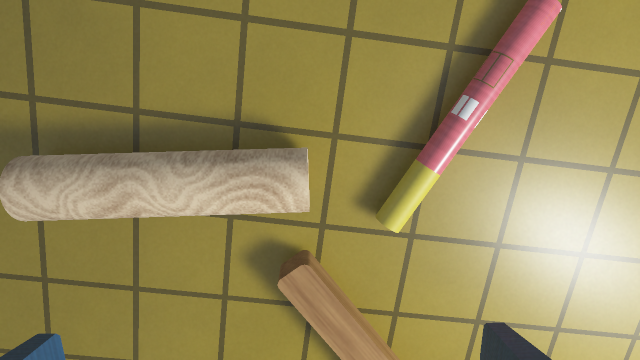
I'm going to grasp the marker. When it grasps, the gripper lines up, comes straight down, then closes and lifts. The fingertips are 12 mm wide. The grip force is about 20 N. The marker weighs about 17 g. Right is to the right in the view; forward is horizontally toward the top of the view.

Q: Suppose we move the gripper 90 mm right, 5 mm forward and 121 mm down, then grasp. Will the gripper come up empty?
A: No.

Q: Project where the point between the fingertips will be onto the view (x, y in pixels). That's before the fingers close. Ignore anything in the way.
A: [450, 191]

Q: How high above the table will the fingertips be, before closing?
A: 6 mm

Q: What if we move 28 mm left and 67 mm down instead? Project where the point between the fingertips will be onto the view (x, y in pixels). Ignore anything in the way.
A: [224, 240]
